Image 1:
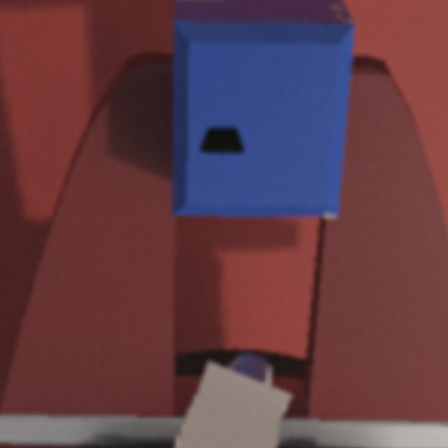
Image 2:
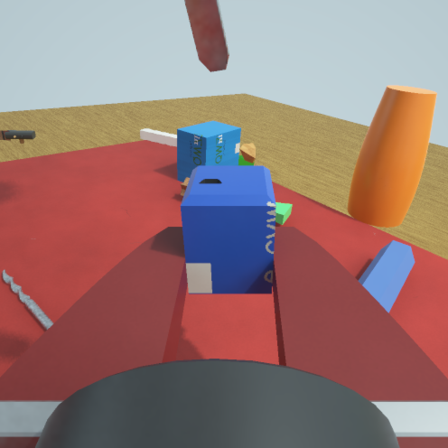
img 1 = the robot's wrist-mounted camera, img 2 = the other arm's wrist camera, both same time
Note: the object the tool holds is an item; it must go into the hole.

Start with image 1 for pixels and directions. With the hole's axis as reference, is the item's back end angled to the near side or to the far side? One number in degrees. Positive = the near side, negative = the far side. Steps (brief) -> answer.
Leading end at [254, 360]
10 mm back along its center line: [240, 400]
If it were straight, that would be at [257, 395]
The difference has a component of 4.1 px to the far side
At about 7.58 px/mm, that's 4.1 / 7.58 = 0.5 mm
Its back end leans asin(0.5 / 10) = 3° that way, so its leading end points to the near side
So: -3

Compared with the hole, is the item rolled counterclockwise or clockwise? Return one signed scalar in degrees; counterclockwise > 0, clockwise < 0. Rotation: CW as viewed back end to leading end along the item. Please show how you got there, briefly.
Across its leading end, its midline runs from [243, 356] to [266, 365]
Matched to the hole, that would run from [242, 359] to [266, 362]
So it's rolled about 18° clockwise
So: -18

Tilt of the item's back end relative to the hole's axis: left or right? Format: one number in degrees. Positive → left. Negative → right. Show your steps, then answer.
Leading end at [254, 360]
10 mm back along its center line: [240, 400]
If it were straight, that would be at [257, 395]
The difference has a component of 16.9 px left
At about 8.3 px/mm, that's 16.9 / 8.3 = 2.0 mm
Its back end leans asin(2.0 / 10) = 12° that way, so its leading end points right
So: 12

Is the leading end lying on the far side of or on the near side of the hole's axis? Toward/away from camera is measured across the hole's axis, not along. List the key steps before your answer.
Image 1: leading end at [254, 360], hole at [222, 140]
Image 2: leading end at [219, 69], hole at [210, 181]
Let g be the gap along the axis, d the offset away from image 1's camera, and s the offset to the right in image 1
s ≈ 2.5 mm
In image 1 it looks 26.1 mm out along the axis: 0.25 g + 0.97 d - 0.03 s = 26.1
In image 2 it looks 20.6 mm out along the axis: 0.93 g - 0.38 d = 20.6
Solving: g = 30.0 mm, d = 19.2 mm
So: far side

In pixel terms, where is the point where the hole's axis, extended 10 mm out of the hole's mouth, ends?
[223, 161]

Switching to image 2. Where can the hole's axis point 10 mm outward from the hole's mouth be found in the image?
[209, 145]

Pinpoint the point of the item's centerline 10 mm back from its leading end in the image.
[205, 8]

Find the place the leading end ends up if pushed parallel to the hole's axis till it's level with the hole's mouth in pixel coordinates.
[223, 213]

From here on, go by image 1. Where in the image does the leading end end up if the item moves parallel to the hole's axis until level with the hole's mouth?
[247, 275]
